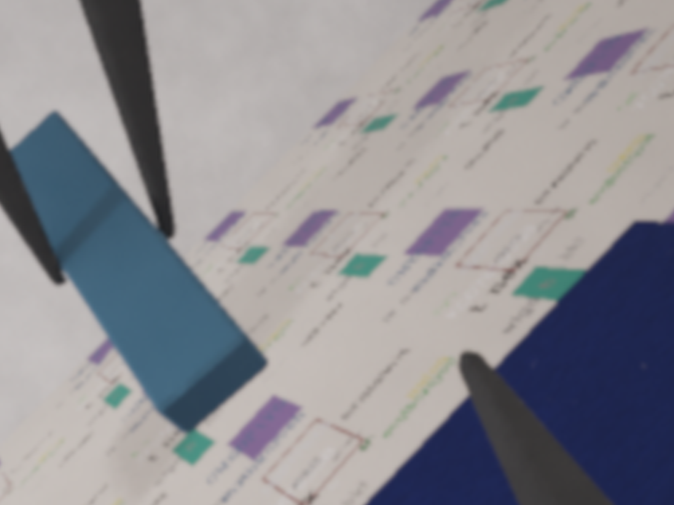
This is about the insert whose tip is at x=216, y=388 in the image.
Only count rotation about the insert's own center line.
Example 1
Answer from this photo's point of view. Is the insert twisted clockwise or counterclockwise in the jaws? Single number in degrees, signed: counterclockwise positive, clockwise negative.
+20
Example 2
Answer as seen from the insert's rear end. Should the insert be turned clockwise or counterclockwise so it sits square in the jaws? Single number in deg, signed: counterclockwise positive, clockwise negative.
+20
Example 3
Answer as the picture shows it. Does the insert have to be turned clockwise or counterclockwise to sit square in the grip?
clockwise
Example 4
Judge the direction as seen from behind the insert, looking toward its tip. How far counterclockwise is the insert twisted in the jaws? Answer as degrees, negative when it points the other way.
-20
